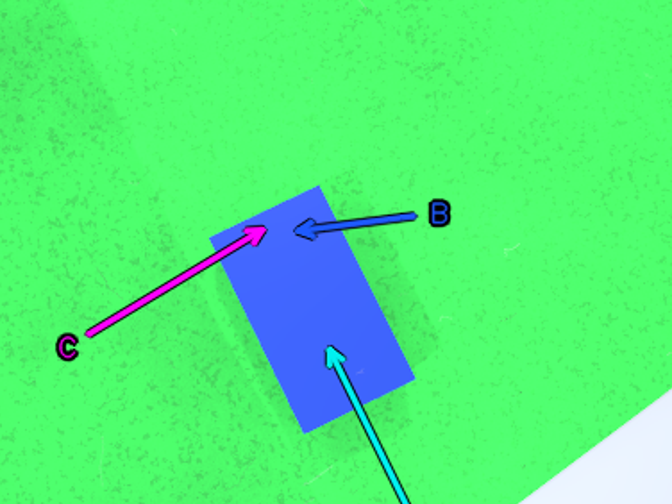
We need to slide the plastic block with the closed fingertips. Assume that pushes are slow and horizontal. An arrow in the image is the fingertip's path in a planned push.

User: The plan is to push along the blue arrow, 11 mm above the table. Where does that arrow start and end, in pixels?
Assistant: From (413, 216) to (298, 230)

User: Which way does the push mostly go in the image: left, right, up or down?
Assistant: left

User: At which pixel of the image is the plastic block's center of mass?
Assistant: (309, 310)

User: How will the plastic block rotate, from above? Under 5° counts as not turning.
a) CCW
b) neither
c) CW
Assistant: a
